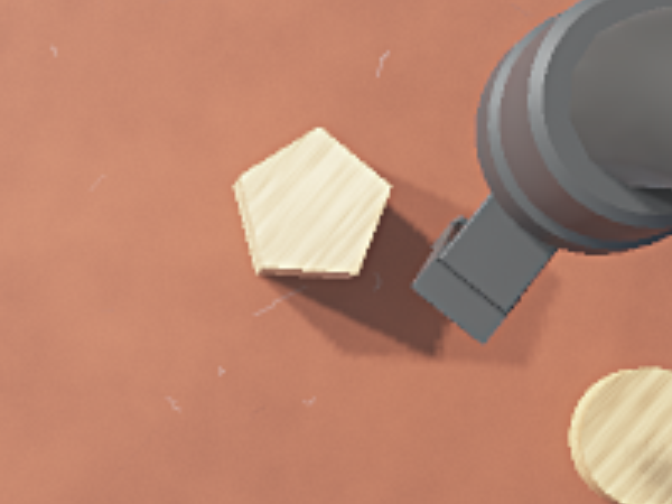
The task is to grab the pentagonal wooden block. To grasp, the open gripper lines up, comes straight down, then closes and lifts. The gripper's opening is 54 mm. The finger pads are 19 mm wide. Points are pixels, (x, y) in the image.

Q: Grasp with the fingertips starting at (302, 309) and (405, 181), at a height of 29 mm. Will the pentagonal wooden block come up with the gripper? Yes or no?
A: Yes
